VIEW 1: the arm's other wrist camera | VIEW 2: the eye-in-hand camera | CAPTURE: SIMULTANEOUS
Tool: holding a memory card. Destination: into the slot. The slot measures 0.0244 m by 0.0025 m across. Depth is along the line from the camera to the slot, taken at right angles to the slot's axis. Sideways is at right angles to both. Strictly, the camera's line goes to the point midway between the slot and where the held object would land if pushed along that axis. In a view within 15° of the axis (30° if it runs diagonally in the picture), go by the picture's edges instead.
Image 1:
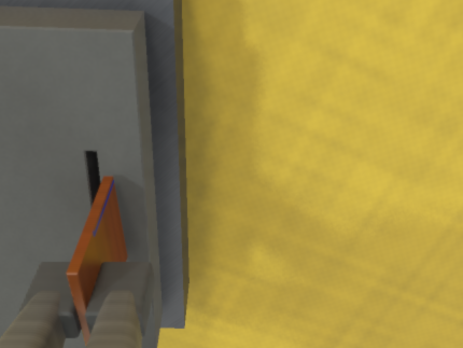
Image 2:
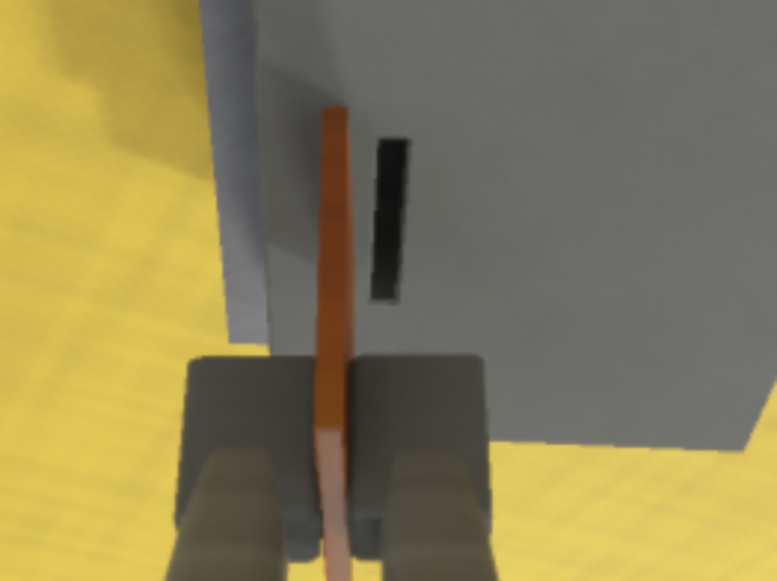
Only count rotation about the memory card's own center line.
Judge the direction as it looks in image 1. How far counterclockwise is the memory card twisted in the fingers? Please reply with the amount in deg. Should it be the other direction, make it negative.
0.0
